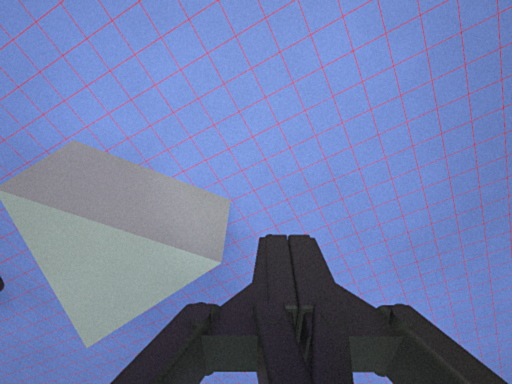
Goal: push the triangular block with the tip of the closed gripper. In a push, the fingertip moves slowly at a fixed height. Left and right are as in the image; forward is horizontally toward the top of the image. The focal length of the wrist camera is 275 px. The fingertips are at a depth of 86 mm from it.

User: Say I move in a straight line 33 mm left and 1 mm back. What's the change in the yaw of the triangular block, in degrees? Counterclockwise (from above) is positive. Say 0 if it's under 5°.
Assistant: 8

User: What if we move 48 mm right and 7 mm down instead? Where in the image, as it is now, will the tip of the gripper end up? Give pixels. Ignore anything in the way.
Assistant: (426, 239)

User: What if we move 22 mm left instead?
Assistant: (216, 254)

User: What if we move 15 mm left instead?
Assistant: (239, 254)

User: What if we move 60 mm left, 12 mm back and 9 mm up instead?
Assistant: (90, 306)

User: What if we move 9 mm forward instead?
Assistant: (287, 231)
